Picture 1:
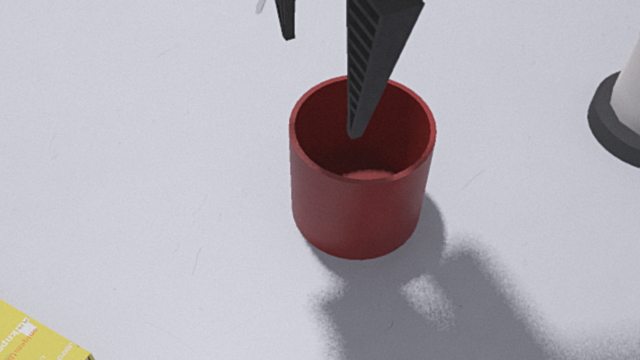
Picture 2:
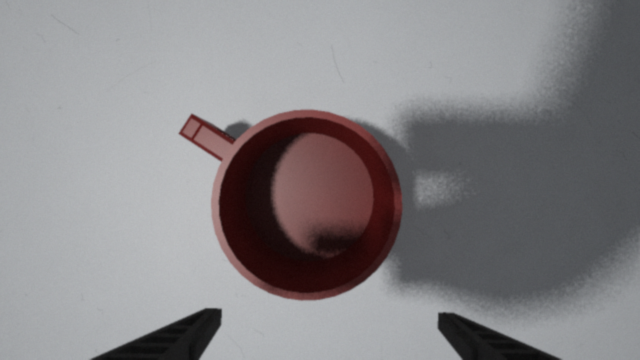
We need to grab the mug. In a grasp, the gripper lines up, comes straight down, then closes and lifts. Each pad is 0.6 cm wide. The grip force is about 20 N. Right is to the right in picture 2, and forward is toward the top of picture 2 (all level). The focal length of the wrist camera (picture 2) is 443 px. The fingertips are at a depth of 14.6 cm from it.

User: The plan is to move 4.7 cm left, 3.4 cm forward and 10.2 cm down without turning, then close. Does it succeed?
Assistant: Yes.

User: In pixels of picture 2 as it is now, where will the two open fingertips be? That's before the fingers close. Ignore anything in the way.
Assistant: [177, 197] and [304, 199]

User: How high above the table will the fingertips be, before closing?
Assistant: 3.5 cm

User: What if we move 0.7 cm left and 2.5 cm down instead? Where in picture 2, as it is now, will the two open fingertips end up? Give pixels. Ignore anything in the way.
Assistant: [216, 296] and [400, 299]

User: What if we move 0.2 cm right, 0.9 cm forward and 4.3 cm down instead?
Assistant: [247, 263] and [413, 266]

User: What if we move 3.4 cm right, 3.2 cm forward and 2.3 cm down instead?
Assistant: [324, 214] and [509, 218]

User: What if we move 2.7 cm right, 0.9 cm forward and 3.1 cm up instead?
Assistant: [301, 320] and [573, 325]

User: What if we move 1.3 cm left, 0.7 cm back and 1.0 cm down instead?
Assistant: [190, 326] and [391, 330]
